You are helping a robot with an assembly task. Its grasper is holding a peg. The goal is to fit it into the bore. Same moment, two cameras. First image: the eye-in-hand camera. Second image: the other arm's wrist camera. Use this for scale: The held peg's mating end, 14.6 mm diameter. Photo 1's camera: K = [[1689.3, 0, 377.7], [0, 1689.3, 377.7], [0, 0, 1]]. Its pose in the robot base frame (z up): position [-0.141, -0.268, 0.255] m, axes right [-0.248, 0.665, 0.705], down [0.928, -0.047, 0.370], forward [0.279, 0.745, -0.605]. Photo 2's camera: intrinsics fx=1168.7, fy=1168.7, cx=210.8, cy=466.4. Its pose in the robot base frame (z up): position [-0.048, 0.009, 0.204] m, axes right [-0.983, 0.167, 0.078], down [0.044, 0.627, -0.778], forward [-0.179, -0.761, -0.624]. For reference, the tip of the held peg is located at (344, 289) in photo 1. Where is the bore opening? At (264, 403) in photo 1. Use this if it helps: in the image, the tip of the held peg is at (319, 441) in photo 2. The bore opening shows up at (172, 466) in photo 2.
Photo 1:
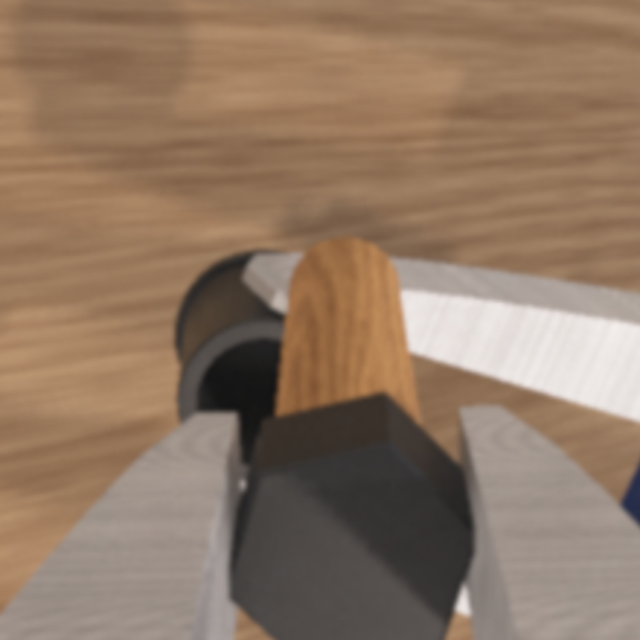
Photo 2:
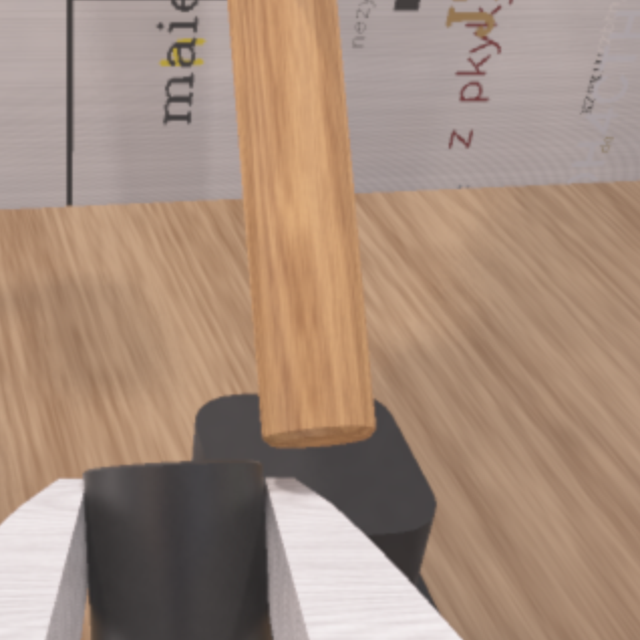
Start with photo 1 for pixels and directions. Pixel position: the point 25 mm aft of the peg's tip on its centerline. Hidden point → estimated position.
(345, 345)
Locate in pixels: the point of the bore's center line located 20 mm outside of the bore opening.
(266, 455)
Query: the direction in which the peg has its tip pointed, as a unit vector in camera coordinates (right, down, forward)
[-0.03, -0.31, 0.95]
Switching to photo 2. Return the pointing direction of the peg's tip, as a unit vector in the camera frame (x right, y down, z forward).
[0.08, 0.99, -0.09]
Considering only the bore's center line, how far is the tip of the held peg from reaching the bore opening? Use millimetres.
2.1 mm
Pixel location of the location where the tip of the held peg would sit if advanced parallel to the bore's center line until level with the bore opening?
(320, 457)
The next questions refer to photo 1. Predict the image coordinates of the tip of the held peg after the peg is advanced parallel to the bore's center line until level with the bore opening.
(343, 285)
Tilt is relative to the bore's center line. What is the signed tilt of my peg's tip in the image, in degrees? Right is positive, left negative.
3°
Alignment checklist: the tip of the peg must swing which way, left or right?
left
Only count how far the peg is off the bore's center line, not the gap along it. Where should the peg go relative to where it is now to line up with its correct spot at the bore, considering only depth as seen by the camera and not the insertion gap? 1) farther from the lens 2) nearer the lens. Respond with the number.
1
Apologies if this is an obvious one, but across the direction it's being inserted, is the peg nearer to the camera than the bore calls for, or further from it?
nearer
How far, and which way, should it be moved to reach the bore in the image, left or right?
12.4 mm left
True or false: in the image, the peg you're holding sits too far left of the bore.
False
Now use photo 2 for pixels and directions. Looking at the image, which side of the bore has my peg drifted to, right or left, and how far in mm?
Right, 19.2 mm
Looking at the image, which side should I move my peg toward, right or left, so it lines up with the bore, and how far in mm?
Left, 19.2 mm
